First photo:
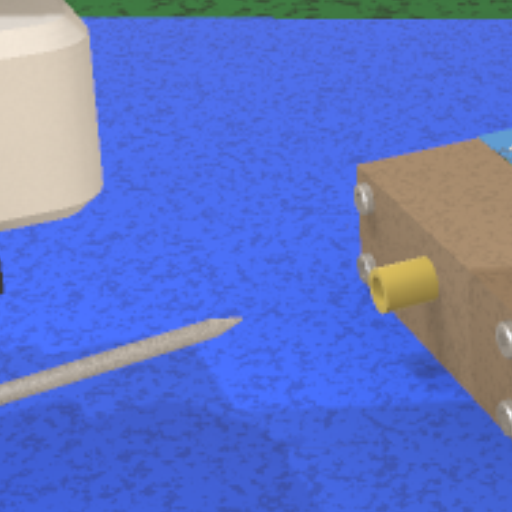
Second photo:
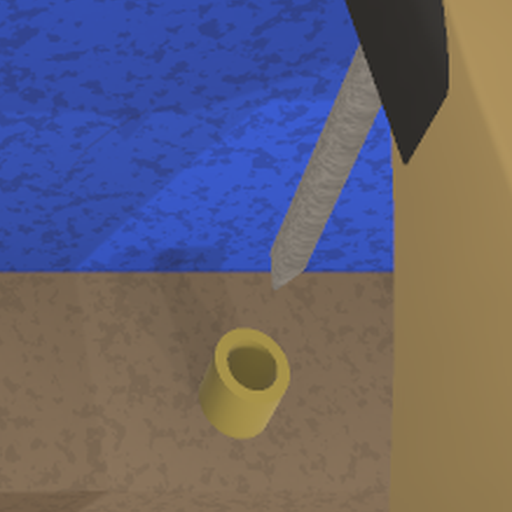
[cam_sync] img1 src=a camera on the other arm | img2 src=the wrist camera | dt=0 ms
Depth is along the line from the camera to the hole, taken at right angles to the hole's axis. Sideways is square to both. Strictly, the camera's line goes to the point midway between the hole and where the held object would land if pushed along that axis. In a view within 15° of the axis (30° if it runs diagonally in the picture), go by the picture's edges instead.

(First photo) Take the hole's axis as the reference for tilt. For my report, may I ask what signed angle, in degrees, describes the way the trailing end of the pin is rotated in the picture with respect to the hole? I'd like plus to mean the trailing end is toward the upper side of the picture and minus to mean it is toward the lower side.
-3.2°

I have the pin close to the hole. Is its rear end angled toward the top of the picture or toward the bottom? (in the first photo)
Bottom

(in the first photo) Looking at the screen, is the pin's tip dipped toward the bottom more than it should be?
No

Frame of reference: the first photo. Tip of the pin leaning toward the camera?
Yes

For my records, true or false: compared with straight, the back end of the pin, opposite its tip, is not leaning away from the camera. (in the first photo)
False

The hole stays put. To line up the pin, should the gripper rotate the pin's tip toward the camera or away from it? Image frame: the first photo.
Rotate the tip 5.5° away from the camera.

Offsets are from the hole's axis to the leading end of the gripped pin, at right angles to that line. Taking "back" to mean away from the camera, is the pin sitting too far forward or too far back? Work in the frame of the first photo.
too far forward

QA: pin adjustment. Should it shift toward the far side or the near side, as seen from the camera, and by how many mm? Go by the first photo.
Far side, 6.5 mm

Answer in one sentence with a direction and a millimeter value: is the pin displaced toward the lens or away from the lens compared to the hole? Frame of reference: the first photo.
It is displaced 6.5 mm toward the lens.

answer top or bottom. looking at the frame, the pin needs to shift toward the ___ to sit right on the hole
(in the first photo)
bottom

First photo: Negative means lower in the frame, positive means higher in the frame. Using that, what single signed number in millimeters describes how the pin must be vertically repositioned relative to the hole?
-1.3 mm

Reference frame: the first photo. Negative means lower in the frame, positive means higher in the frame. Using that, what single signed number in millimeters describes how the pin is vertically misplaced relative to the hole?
+1.3 mm
